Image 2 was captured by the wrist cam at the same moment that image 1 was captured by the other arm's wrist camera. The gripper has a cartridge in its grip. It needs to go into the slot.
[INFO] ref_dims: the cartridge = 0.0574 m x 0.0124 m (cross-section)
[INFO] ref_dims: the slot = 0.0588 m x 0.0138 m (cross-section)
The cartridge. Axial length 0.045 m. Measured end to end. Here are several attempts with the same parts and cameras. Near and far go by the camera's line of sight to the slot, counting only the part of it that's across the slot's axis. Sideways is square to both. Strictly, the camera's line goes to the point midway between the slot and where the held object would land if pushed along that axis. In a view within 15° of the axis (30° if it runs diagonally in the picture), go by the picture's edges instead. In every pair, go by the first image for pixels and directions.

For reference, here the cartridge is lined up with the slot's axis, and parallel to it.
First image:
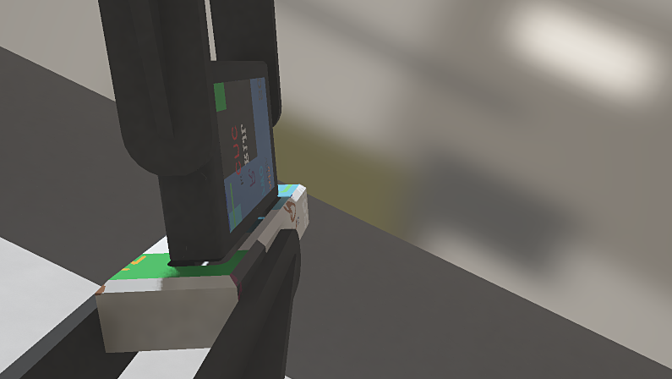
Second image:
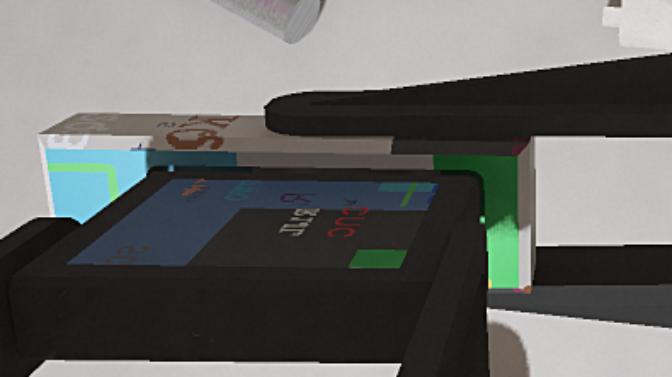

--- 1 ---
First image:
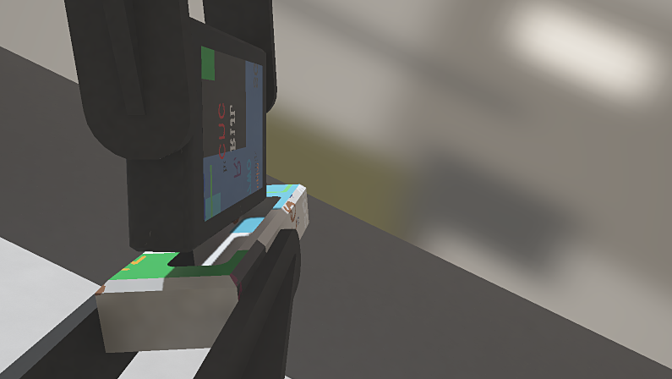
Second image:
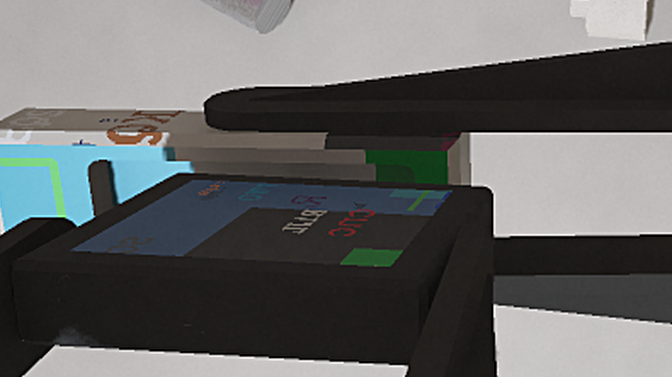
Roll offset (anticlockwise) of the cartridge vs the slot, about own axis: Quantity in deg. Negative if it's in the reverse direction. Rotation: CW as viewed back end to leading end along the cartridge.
0

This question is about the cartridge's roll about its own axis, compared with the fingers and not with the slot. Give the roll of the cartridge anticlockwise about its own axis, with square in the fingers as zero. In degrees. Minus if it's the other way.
0

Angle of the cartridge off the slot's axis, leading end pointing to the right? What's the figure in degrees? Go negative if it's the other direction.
-5

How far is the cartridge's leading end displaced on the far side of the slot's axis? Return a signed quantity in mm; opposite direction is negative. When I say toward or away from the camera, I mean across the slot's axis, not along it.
-15.2

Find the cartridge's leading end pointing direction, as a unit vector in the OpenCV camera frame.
[-0.04, 0.99, 0.14]

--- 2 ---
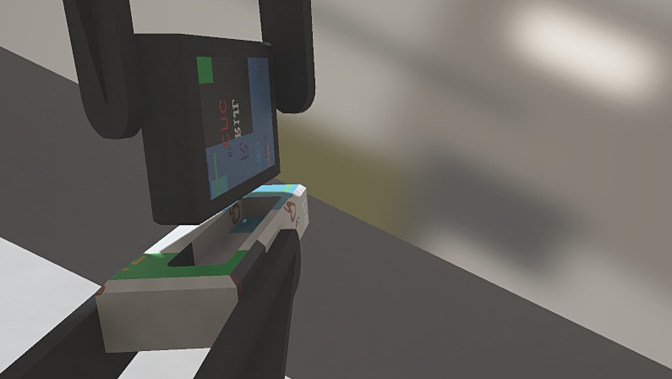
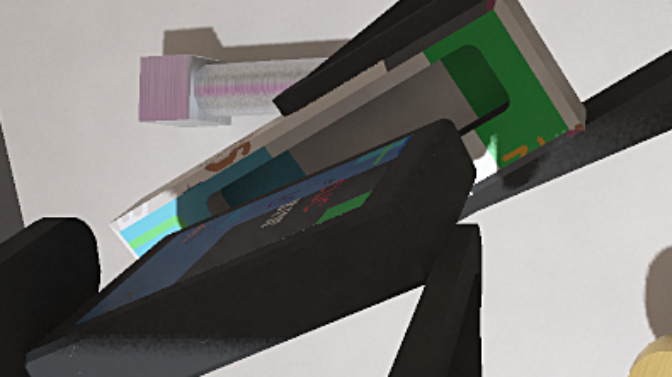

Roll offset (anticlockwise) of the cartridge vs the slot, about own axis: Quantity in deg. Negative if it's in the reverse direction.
-7

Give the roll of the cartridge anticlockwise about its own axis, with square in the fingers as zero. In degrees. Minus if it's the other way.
+25

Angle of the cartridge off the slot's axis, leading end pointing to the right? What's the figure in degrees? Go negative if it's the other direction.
-1

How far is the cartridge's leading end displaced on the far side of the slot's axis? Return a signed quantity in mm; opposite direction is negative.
+9.6

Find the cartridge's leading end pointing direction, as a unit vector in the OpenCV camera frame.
[0.00, 0.97, 0.23]
